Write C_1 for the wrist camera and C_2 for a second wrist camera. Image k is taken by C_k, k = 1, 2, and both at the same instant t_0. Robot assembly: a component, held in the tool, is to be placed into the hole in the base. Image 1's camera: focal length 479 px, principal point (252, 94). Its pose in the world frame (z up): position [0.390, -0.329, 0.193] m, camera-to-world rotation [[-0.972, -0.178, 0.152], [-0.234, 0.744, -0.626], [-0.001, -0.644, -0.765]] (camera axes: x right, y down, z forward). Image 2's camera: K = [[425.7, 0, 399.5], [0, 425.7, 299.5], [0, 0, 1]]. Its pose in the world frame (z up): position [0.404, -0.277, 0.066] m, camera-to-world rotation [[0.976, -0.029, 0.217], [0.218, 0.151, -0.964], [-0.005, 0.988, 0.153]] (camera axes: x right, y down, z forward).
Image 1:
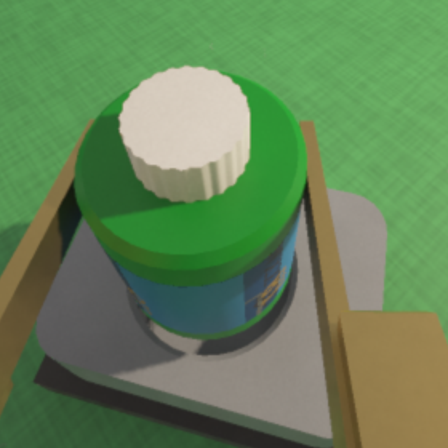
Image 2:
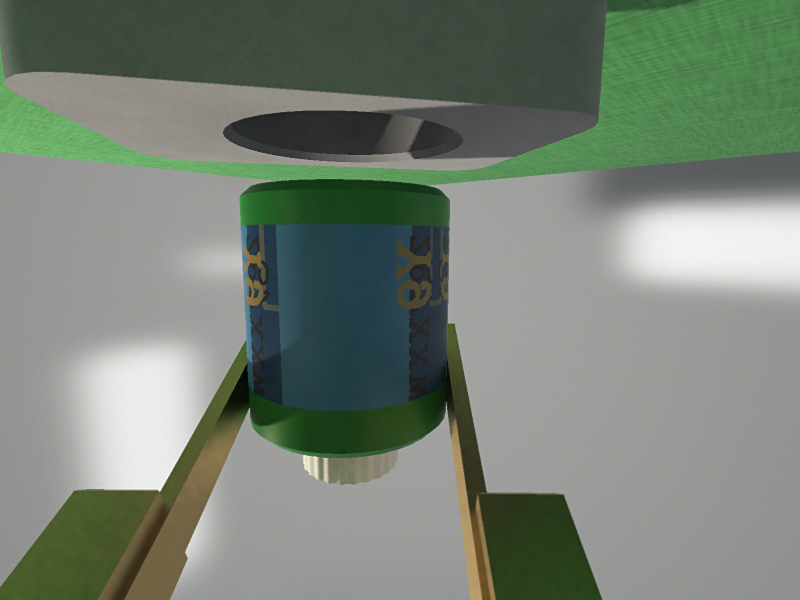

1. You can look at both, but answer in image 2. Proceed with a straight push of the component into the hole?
Yes. It's lined up and straight, so slide it straight in.
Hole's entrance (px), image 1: (212, 265)
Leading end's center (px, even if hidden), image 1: (209, 251)
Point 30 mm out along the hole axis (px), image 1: (205, 223)
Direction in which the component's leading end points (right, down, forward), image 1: [0.00, 0.64, 0.77]
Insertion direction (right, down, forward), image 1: [0.00, 0.64, 0.76]
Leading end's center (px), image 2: (347, 191)
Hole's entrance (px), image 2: (347, 143)
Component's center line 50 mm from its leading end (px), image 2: (350, 395)
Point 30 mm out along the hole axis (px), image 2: (348, 272)
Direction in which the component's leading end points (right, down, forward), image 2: [0.00, -0.99, -0.14]
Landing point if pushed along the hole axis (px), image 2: (347, 143)
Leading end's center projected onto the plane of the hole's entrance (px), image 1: (212, 265)

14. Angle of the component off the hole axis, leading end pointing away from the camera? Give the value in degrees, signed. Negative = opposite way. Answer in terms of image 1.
1

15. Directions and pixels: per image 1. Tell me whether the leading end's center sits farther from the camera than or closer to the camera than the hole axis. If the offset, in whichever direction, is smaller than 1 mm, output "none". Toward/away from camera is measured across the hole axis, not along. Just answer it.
none
